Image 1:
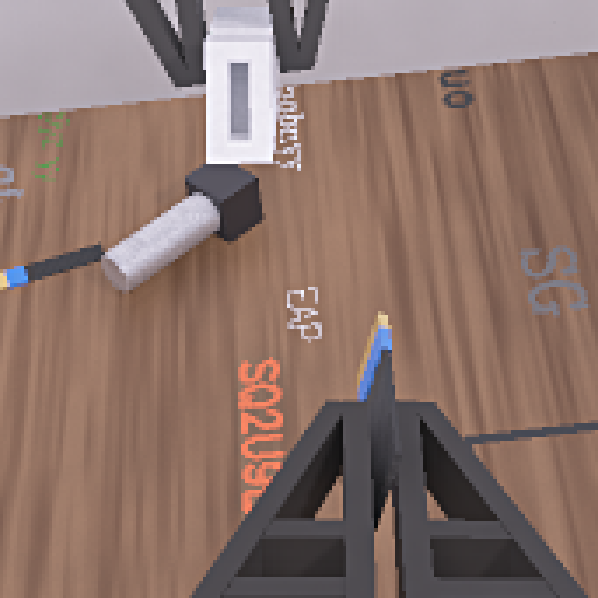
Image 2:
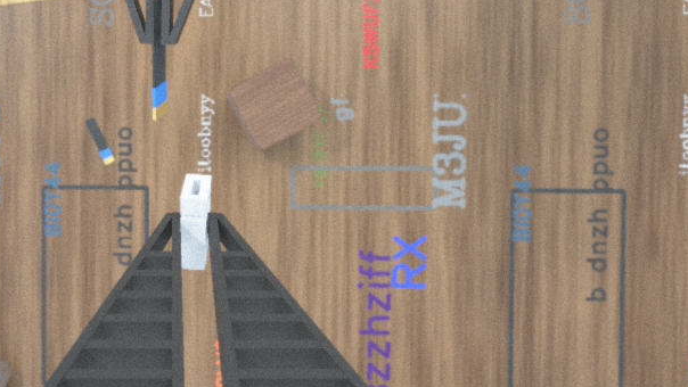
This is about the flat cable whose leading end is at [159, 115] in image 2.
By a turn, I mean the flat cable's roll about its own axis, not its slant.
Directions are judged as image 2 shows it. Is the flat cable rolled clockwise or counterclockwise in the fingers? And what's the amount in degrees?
Clockwise, 16 degrees
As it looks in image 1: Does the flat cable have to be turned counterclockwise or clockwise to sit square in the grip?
Counterclockwise
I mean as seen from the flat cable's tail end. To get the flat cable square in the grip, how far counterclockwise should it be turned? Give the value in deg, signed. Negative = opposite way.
16
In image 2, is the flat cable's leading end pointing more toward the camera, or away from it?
Away
